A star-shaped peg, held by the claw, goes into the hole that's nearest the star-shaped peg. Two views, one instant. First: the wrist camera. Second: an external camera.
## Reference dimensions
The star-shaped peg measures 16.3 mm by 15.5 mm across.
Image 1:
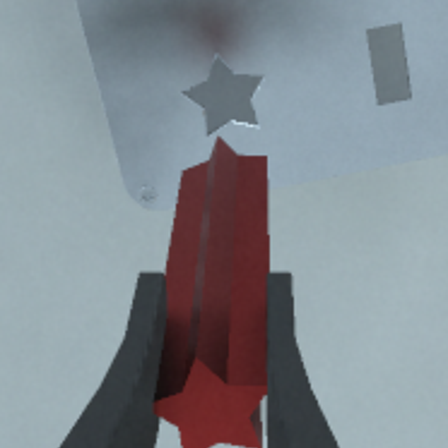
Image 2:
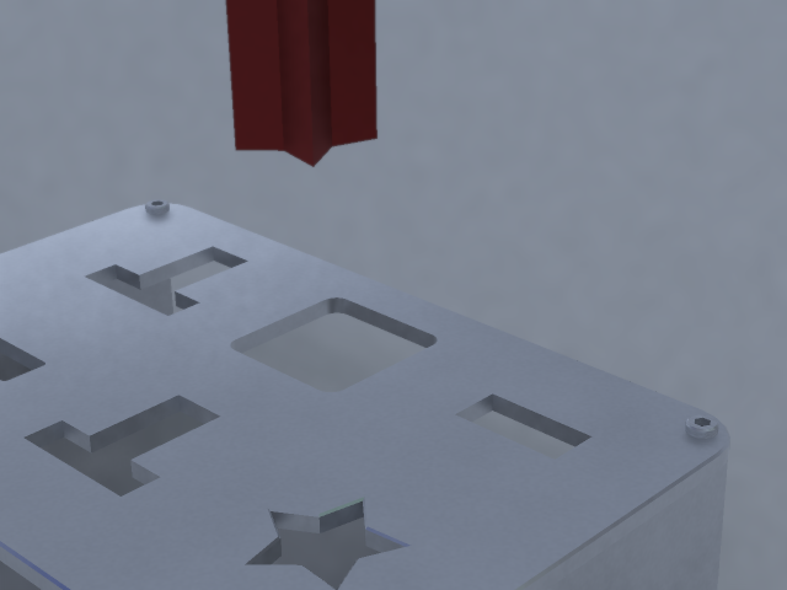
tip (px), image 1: [227, 175]
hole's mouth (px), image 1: [225, 97]
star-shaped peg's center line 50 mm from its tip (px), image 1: [217, 319]
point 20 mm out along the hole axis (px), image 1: [227, 120]
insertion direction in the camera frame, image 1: [-0.05, -0.37, 0.93]
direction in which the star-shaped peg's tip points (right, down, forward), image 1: [0.00, -0.45, 0.89]
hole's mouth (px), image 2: [324, 539]
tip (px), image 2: [303, 134]
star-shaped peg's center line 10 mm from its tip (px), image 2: [300, 53]
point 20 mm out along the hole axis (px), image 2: [318, 406]
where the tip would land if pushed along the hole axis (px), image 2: [323, 542]
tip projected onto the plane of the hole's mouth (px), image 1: [223, 99]
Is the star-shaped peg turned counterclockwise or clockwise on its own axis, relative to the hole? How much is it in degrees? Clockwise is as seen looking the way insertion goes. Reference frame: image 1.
0°
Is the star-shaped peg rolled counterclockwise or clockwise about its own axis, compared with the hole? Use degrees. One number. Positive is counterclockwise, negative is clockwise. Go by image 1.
0
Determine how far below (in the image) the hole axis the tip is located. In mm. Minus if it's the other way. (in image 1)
0.4
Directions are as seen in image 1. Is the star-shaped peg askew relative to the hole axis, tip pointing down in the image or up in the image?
up
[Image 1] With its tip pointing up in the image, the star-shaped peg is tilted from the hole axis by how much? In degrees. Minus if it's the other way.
5
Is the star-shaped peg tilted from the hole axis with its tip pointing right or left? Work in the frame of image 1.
right
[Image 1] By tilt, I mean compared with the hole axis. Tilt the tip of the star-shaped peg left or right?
Left
